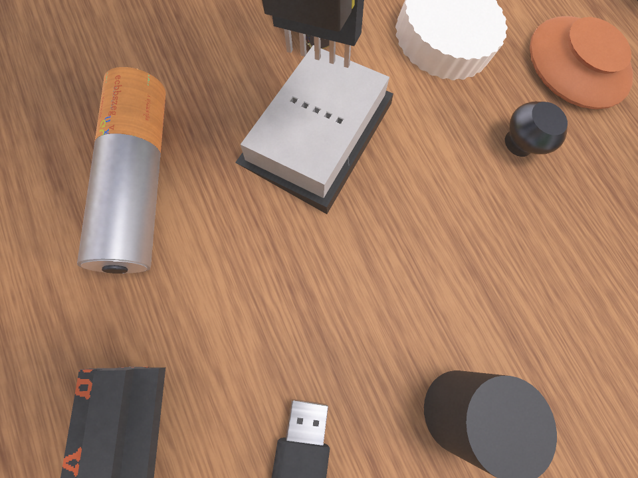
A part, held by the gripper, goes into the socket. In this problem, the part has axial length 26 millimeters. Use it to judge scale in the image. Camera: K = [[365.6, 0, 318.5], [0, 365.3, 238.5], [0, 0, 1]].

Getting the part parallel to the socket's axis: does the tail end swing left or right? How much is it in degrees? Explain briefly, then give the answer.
Leading end at (317, 58)
10 mm back along its center line: (316, 29)
If it were straight, that would be at (318, 31)
The difference has a component of 1.5 px left
At about 3.29 px/mm, that's 1.5 / 3.29 = 0.5 mm
Its tail end leans asin(0.5 / 10) = 3° that way, so its leading end points right
Final answer: 3° right

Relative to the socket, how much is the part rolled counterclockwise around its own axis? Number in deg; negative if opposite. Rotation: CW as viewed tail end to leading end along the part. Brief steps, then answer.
Across its leading end, its midline runs from (287, 50) to (349, 66)
Matched to the socket, that would run from (289, 48) to (347, 68)
So it's rolled about 6° counterclockwise
Final answer: 6

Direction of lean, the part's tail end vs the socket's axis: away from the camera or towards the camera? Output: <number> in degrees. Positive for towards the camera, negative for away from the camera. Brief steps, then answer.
If it were straight, the part would be seen about 47° from end-on
It's seen about 52° from end-on
Its tail end leans 52 - 47 = 5° away from the camera, so its leading end points towards the camera
Final answer: -5

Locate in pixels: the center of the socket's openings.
(316, 109)

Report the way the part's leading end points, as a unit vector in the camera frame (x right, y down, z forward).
[0.02, 0.44, 0.90]

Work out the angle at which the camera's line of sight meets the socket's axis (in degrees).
40

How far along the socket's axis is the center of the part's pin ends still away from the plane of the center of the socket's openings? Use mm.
25.0 mm

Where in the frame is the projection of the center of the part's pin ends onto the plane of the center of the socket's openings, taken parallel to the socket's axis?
(316, 110)
